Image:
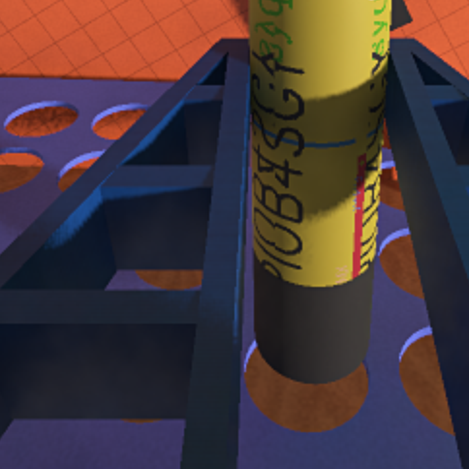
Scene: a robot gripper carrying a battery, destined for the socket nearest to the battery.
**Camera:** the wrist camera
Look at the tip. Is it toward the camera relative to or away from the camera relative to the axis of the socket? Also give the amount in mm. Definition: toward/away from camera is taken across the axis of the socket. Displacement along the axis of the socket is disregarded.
2 mm away

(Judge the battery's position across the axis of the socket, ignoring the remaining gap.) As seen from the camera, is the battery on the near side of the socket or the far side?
far

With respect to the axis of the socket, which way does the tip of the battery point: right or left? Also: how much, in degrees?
1 degree right

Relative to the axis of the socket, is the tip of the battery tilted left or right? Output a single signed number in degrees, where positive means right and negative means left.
1
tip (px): (311, 332)
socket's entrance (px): (306, 369)
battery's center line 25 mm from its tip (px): (314, 201)
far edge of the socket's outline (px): (308, 318)
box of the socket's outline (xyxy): [244, 318, 369, 432]
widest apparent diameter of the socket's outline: 126 px
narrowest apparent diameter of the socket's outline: 113 px
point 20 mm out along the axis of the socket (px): (310, 268)
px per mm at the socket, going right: 6.3
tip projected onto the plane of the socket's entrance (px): (310, 357)
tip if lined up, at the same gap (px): (307, 344)
